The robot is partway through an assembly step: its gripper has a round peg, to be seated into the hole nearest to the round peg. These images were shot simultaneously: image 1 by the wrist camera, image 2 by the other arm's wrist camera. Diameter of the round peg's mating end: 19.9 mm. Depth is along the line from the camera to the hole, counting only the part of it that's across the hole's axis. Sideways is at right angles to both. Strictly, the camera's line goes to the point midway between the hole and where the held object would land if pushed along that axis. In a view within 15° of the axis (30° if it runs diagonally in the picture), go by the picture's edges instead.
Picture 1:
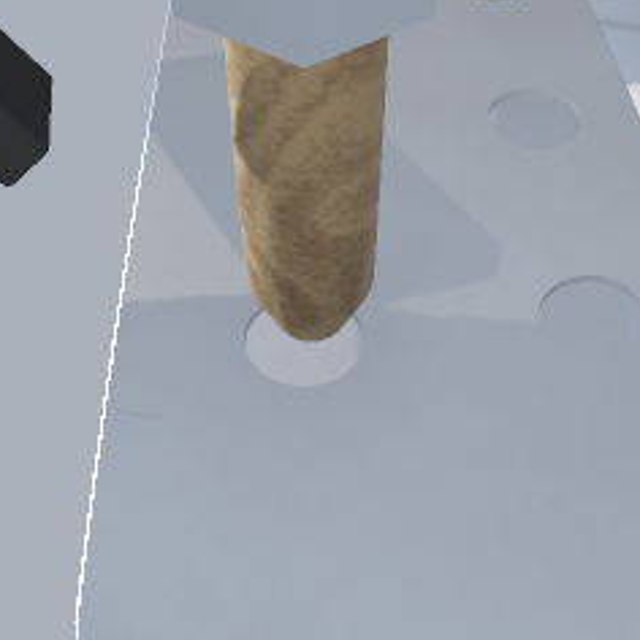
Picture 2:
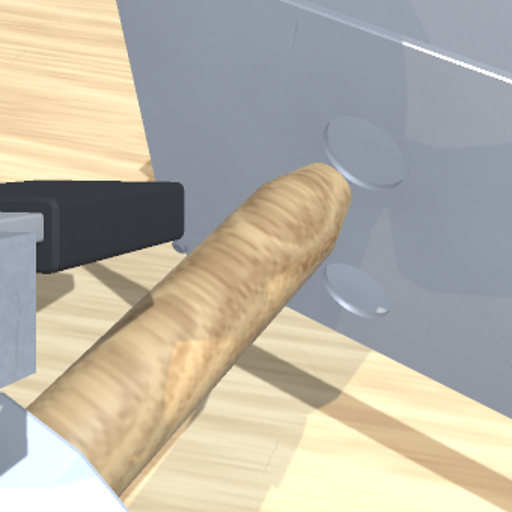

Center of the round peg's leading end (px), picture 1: (311, 311)
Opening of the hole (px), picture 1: (304, 337)
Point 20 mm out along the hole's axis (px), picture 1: (303, 268)
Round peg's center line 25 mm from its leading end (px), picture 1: (309, 222)
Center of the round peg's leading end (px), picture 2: (328, 185)
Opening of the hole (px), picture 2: (363, 154)
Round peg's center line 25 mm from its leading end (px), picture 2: (254, 262)
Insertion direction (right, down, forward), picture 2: [0.46, -0.59, 0.67]
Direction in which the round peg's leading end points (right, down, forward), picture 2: [0.52, -0.55, 0.65]
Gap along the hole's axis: 11.0 mm
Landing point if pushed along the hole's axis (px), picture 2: (353, 154)
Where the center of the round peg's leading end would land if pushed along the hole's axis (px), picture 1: (311, 347)
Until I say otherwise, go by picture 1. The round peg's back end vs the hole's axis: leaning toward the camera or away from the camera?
Toward
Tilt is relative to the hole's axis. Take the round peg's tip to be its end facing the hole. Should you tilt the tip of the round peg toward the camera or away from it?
toward
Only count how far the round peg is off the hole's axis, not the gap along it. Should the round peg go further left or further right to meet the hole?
left
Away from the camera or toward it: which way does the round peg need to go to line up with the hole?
away
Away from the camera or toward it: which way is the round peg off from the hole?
toward
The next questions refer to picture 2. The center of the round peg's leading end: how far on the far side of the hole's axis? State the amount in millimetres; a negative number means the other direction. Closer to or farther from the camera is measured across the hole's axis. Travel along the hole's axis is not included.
+2.0
